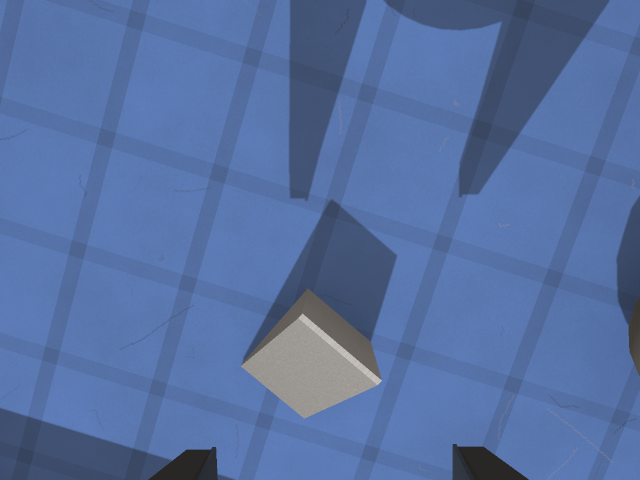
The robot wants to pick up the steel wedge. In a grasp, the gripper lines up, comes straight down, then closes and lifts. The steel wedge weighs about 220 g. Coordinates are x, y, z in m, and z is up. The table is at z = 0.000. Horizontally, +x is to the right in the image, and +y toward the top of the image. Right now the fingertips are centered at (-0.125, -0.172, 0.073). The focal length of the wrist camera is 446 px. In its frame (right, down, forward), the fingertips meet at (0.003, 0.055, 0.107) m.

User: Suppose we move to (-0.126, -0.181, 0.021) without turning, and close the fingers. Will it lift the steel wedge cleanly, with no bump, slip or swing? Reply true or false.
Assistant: false
